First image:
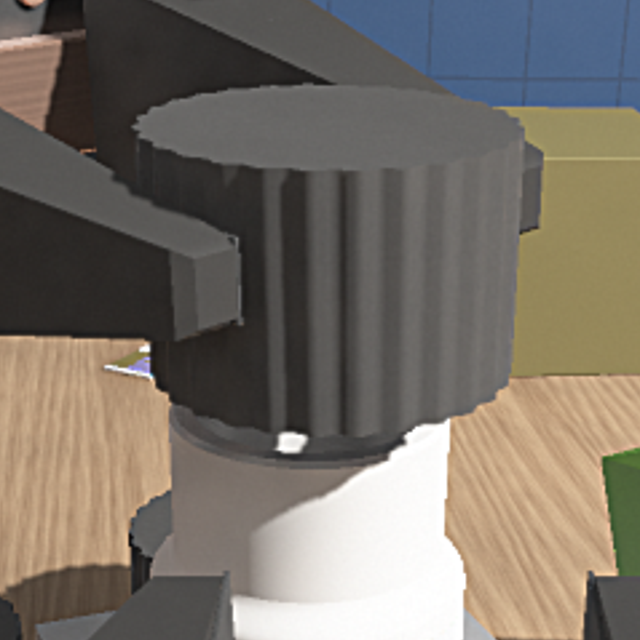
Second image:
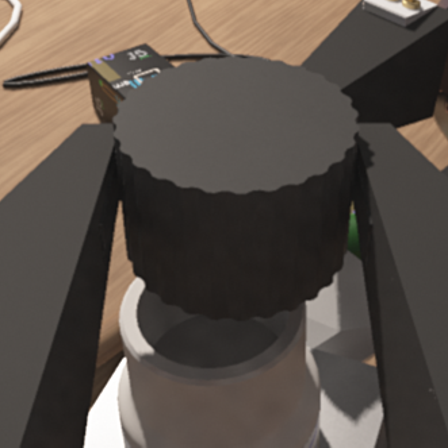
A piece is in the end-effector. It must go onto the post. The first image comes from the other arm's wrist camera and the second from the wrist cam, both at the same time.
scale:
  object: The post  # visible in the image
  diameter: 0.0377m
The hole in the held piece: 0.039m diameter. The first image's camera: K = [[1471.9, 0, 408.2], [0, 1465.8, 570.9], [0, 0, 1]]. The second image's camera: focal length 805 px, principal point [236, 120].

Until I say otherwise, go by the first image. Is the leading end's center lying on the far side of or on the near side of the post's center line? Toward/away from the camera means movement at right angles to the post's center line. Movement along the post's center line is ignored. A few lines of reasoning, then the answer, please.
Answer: The first image: leading end at [332, 364], post at [309, 407]
The second image: leading end at [236, 237], post at [212, 306]
Let g be the gap along the axis, d the offset away from the first image's camera, and s the offset to the right in the first image
s ≈ 2.8 mm
In the first image it looks 5.4 mm out along the axis: 0.93 g + 0.37 d = 5.4
In the second image it looks 13.3 mm out along the axis: 0.68 g - 0.49 d + 0.55 s = 13.3
Solving: g = 9.9 mm, d = -10.3 mm
Answer: Near side
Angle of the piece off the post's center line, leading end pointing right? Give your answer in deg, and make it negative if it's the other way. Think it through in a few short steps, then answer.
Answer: Leading end at [332, 364]
20 mm back along its center line: [330, 206]
If it were straight, that would be at [334, 205]
The difference has a component of 3.7 px left
At about 8.46 px/mm, that's 3.7 / 8.46 = 0.4 mm
Its back end leans asin(0.4 / 20) = 1° that way, so its leading end points right
Answer: 1
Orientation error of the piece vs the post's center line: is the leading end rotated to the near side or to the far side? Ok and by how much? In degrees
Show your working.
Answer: If it were straight, the piece would be seen about 70° from end-on
It's seen about 69° from end-on
Its back end leans 70 - 69 = 1° to the near side, so its leading end points to the far side
Answer: 1° to the far side
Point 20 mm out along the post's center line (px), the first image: [311, 261]
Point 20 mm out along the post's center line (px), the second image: [207, 231]
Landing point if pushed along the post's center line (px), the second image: [238, 272]
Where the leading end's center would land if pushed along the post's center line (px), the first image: [330, 437]
